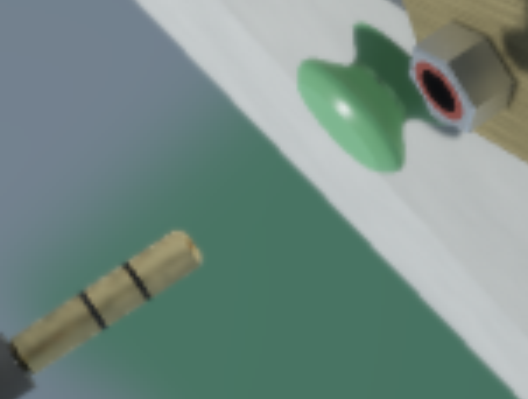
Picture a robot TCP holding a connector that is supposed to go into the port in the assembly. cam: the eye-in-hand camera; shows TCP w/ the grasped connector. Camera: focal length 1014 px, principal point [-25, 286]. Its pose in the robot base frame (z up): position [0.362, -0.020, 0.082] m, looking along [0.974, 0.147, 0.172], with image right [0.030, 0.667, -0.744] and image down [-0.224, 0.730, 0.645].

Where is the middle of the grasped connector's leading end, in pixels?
[192, 244]

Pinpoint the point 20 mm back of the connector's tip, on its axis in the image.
[75, 321]

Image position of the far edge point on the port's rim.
[430, 96]

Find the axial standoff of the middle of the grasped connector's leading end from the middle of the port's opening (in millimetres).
40

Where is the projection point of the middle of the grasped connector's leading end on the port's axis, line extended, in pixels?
[196, 250]

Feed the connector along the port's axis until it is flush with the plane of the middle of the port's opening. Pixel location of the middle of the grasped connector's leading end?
[435, 84]

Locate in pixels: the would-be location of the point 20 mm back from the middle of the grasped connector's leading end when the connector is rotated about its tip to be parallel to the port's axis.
[75, 321]

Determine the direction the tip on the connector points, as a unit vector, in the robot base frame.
[0.06, 0.14, -0.99]

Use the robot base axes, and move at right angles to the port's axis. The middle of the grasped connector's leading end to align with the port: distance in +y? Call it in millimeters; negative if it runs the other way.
+1

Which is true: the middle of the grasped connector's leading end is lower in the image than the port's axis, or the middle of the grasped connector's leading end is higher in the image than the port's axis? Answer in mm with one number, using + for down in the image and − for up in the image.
-1

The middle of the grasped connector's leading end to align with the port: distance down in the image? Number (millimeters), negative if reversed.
+1

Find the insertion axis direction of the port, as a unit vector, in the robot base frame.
[0.06, 0.14, -0.99]
